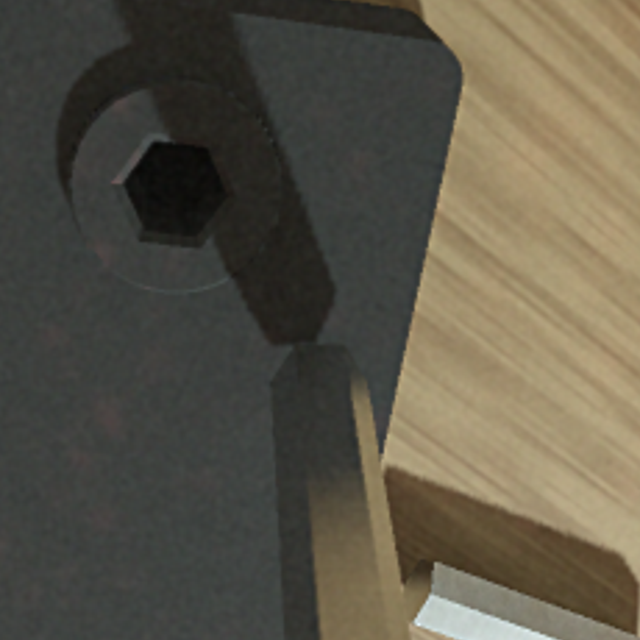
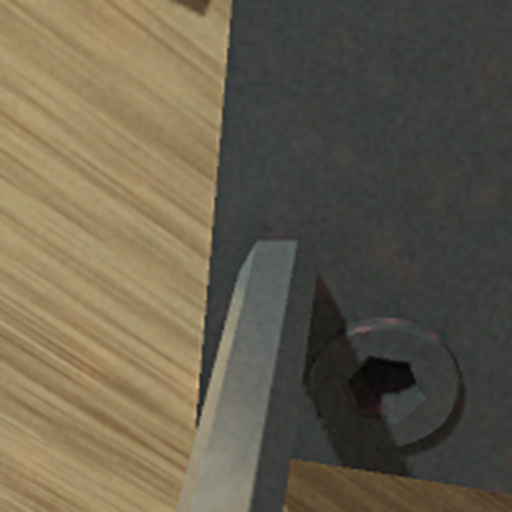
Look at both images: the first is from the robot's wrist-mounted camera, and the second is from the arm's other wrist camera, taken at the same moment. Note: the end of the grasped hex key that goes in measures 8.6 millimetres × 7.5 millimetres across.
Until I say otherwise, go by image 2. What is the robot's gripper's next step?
Swing the grasped hex key's rear end 6.8° to the far side, pivoting on its tip. Twist it 8.4° clockwise, as seen from its rear end. Shift the grasped hex key 13.9 mm right and 15.2 mm to the far side. Then push it straight in.
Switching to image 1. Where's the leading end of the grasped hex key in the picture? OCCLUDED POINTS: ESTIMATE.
(318, 378)
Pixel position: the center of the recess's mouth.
(175, 192)
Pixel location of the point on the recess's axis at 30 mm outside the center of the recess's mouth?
(170, 327)
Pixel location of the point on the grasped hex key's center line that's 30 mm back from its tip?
(342, 595)
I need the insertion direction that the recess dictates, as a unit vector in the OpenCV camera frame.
[-0.04, -0.51, 0.86]
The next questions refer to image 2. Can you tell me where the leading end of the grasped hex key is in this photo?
(278, 271)
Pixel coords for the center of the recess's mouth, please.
(383, 390)
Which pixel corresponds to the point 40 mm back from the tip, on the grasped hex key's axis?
(237, 471)
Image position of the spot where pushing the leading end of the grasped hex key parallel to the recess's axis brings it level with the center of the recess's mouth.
(279, 264)
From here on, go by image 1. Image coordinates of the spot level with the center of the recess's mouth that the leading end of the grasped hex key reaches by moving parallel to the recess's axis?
(316, 371)
